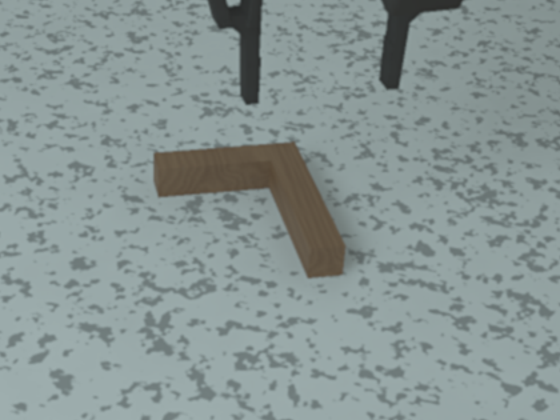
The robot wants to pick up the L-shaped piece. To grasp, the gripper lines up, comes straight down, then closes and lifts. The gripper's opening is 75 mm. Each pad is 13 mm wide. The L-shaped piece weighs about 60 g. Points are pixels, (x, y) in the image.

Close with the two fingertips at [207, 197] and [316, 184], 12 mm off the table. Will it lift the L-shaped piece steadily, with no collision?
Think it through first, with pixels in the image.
Way in: clear.
The fingers overlap it by 10 mm from their tips.
Width at the pads: 22 mm
Once gripped, the pads press on it head-on.
Weight: about 60 g
Center of mass: [266, 192], 18 mm horizontally from the middle of where it's gripped
The pads can hold that.
Answer: Yes
